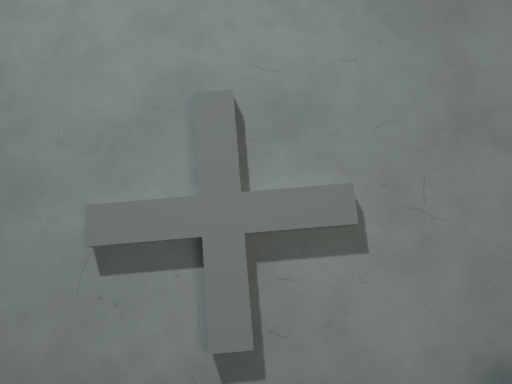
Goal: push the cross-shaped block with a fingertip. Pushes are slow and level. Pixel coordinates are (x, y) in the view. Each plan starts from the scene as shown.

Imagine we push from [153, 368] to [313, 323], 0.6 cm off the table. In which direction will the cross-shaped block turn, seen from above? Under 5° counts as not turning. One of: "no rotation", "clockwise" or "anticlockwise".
anticlockwise

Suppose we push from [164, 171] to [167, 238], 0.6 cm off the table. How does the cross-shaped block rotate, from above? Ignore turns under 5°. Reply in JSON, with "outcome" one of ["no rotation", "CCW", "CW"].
{"outcome": "CCW"}

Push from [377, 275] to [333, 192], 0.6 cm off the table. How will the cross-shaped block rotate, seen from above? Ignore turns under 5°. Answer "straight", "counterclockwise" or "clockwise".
counterclockwise
